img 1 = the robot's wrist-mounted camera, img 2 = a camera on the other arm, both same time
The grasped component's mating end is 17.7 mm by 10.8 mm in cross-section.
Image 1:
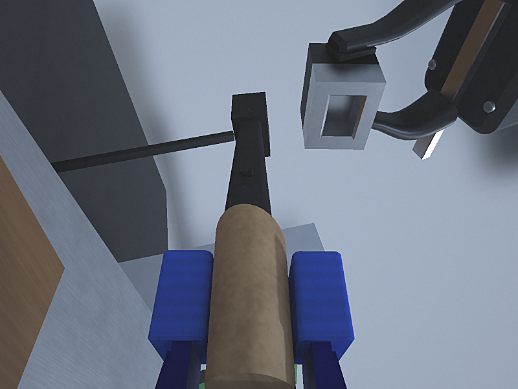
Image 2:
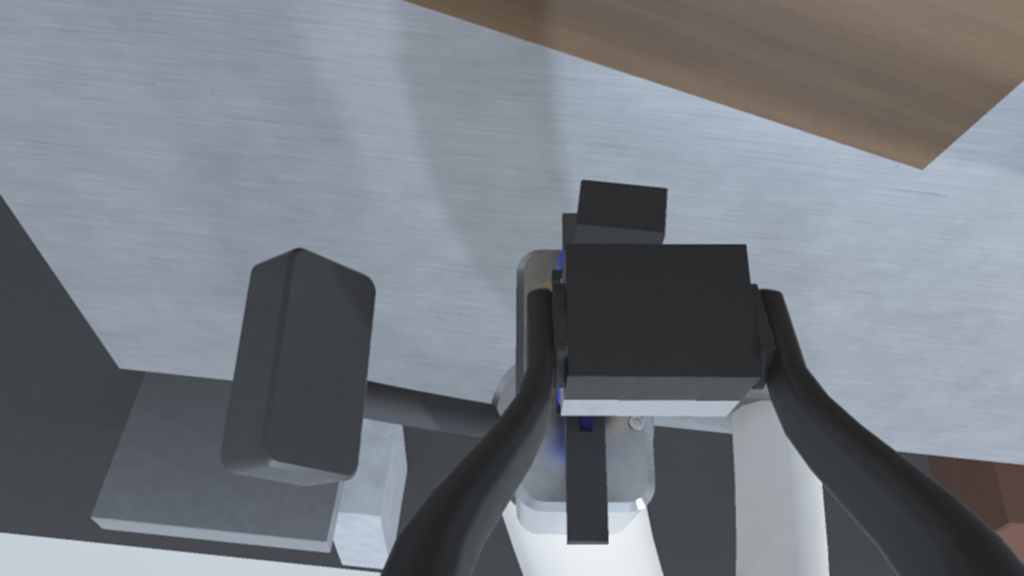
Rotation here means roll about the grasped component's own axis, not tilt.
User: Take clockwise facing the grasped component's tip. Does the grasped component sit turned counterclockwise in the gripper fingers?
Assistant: No
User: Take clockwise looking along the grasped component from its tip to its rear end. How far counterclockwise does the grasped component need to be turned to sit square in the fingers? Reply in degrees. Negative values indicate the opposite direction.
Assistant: 7
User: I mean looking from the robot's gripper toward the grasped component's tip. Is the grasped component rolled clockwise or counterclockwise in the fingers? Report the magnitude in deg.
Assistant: 7° counterclockwise
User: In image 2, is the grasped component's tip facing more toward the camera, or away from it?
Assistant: Toward
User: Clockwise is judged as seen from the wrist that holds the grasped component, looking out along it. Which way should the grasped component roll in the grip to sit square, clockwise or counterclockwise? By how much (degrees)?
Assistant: 7° clockwise
